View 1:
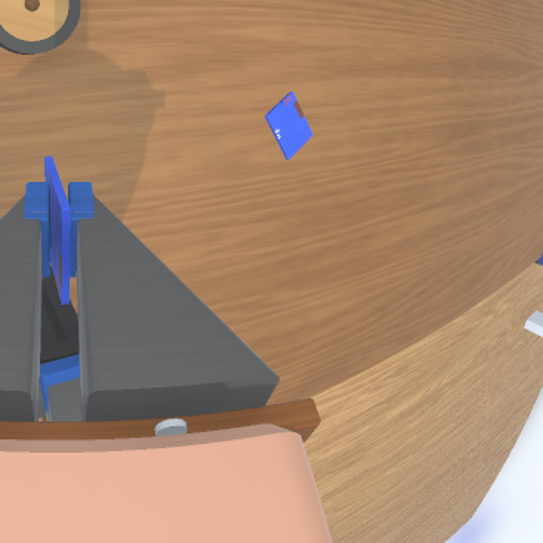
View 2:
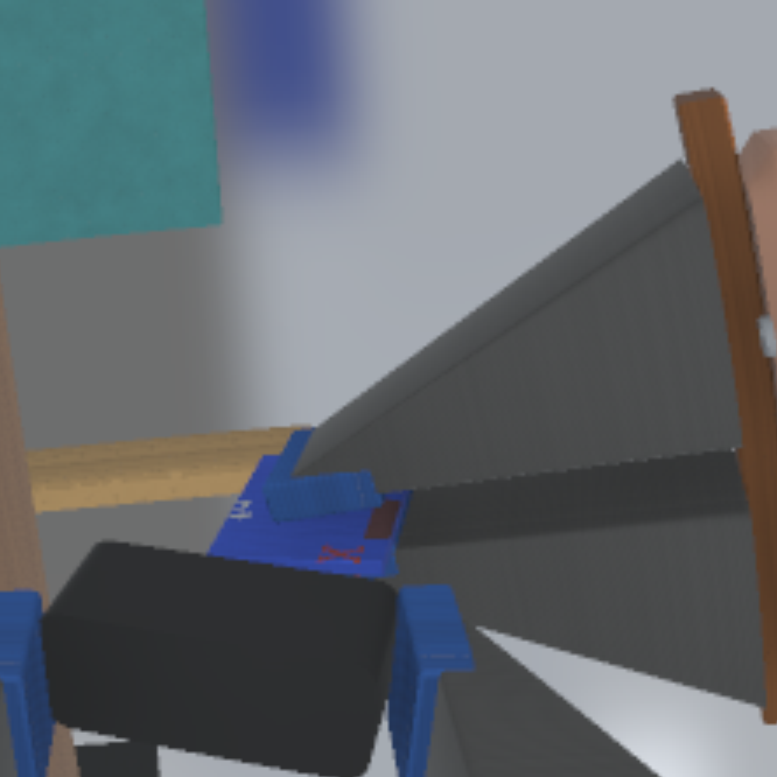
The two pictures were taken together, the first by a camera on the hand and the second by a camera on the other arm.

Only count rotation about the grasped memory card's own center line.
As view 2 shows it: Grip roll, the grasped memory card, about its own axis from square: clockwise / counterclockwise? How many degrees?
11° clockwise

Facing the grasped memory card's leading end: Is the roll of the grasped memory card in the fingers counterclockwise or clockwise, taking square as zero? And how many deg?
11° clockwise

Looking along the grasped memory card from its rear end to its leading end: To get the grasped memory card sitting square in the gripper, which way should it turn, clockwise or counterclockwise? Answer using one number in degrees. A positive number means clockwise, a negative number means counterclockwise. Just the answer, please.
11
